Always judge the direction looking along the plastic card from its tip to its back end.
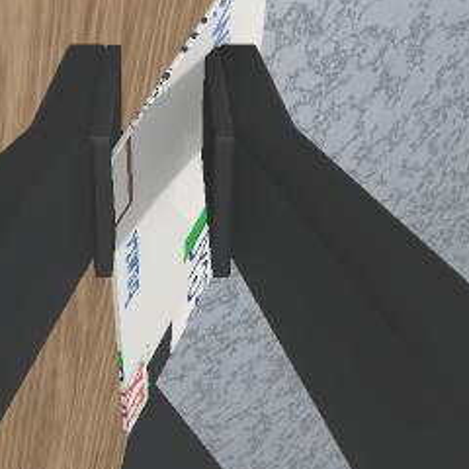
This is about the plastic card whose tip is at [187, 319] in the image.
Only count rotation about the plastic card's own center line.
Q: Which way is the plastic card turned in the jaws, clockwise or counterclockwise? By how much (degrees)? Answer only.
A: Counterclockwise, 27°

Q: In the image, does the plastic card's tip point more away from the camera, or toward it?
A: Away

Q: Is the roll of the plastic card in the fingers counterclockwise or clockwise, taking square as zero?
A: Counterclockwise
